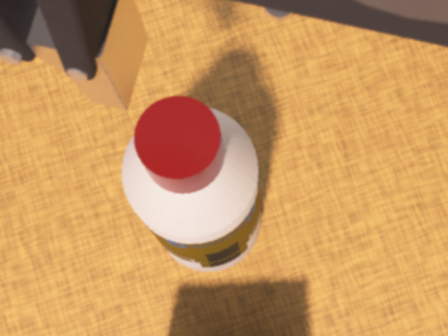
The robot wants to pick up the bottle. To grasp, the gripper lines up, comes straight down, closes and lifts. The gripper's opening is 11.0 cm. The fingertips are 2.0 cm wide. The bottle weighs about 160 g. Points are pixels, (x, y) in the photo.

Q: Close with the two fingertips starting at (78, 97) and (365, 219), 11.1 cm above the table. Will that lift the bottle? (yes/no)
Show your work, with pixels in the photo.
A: Way in: clear.
The fingers overlap it by 2.3 cm from their tips.
Width at the pads: 3.3 cm
Once gripped, the pads press on it about 20° from head-on.
Weight: about 160 g
Center of mass: (198, 193), 0.5 cm horizontally from the middle of where it's gripped
The pads can hold that.
Answer: yes
